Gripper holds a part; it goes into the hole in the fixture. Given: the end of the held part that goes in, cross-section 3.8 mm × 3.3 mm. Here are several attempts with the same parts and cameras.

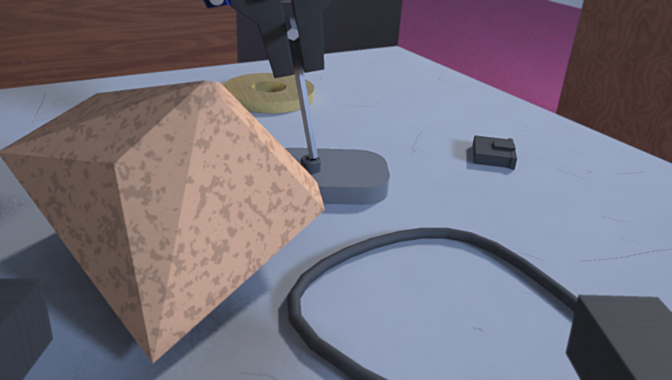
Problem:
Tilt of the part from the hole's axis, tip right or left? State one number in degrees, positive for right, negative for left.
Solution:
11
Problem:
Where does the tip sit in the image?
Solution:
(313,157)

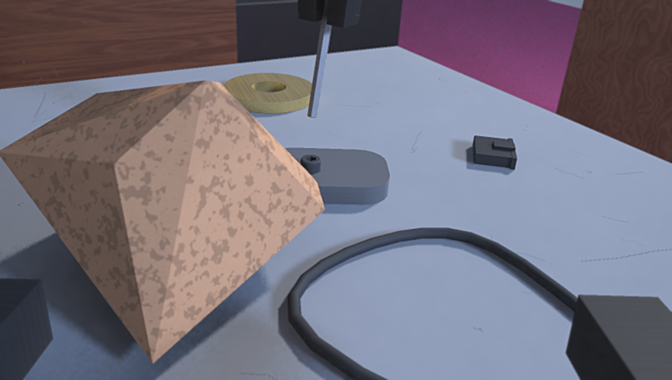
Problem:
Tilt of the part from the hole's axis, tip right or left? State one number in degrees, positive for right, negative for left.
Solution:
-7
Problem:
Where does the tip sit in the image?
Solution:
(312,116)

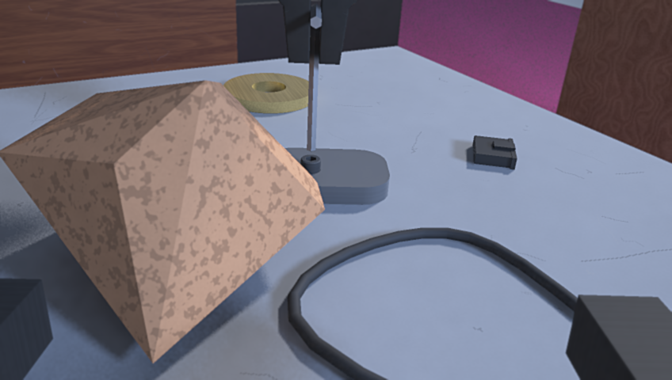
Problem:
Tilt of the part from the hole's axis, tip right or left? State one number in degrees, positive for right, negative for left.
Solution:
0
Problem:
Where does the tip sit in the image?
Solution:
(311,149)

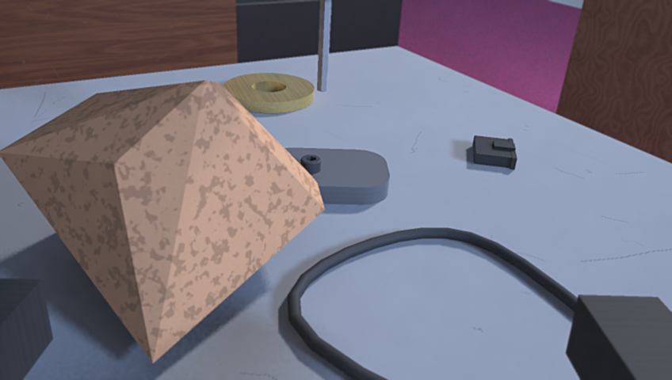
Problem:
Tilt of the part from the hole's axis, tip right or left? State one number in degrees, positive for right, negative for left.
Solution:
0
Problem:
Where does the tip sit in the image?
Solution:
(321,90)

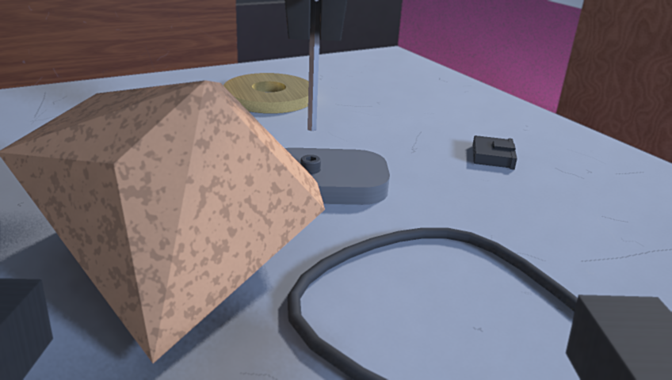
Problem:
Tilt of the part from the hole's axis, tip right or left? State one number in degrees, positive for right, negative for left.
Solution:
0
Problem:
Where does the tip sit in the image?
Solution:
(311,129)

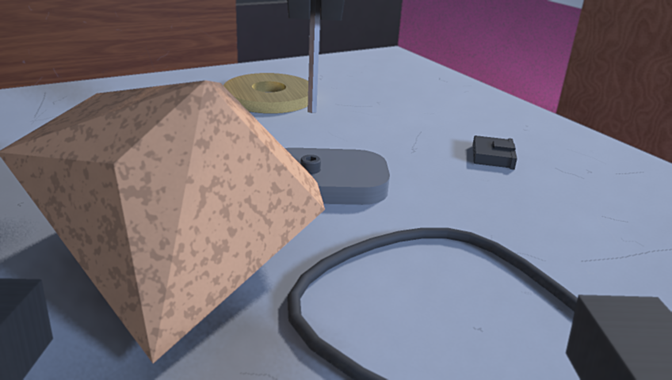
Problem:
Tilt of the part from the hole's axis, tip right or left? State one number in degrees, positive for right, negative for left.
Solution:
0
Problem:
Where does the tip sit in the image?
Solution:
(312,111)

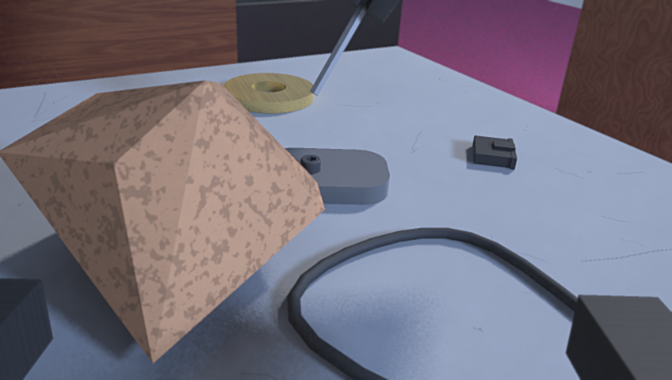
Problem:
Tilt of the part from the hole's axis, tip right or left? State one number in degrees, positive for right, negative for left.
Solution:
-28
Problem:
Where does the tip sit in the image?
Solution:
(313,93)

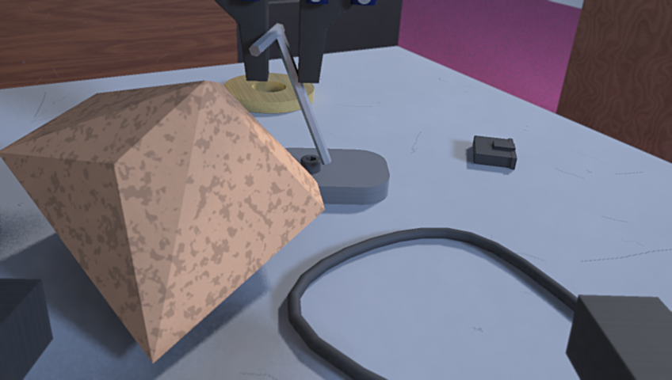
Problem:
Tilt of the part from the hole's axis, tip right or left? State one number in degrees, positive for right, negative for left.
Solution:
21
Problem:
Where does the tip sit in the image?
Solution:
(326,162)
